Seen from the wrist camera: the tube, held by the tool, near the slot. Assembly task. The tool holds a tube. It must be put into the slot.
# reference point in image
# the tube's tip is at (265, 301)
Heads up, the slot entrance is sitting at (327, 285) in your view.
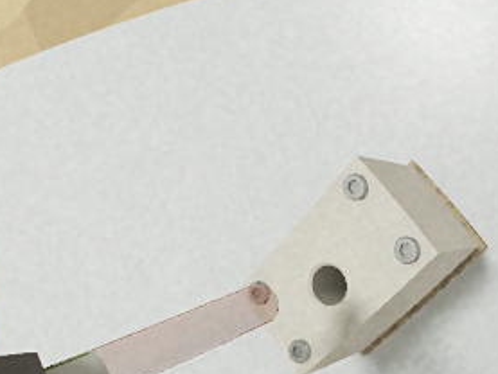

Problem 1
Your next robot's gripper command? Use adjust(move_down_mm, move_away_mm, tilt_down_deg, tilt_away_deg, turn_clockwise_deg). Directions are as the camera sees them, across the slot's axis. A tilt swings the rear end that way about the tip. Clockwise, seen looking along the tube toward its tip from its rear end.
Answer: adjust(-0.4, 4.7, -8, -12, 0)
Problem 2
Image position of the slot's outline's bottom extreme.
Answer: (332, 306)
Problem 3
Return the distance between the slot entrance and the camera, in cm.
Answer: 16.1 cm
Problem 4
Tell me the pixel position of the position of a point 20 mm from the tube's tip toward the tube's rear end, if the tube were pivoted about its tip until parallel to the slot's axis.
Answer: (205, 315)
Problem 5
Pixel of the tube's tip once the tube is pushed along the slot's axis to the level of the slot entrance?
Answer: (343, 283)
